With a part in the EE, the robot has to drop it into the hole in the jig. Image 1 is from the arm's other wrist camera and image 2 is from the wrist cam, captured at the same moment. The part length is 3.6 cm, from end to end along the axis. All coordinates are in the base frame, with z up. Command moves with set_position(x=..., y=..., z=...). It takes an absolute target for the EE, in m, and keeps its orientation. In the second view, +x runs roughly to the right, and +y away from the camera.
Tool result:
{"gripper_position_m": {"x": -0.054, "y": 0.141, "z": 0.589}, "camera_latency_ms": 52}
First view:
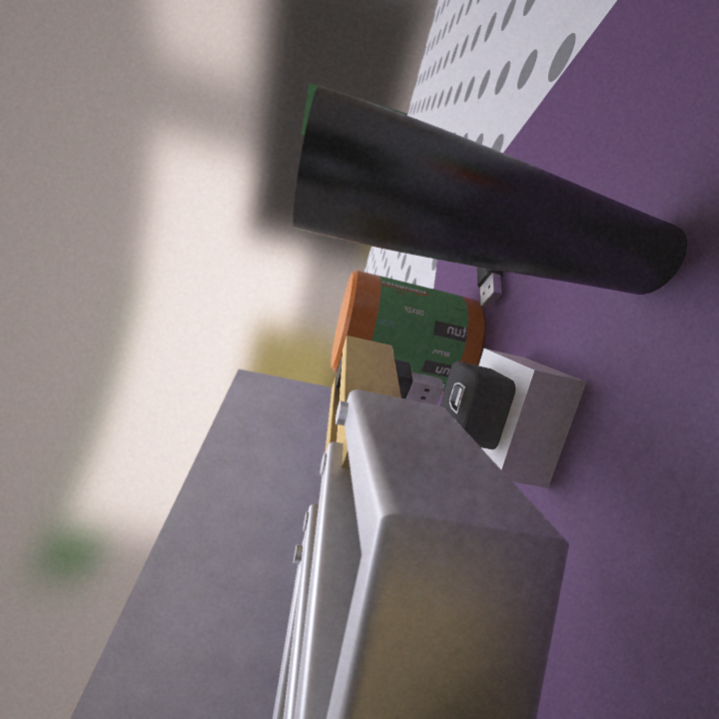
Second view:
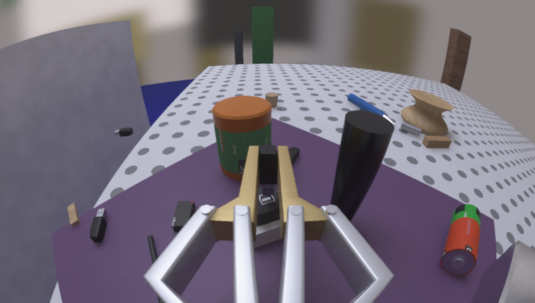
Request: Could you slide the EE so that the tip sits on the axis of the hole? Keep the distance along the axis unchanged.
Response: set_position(x=-0.055, y=0.142, z=0.589)
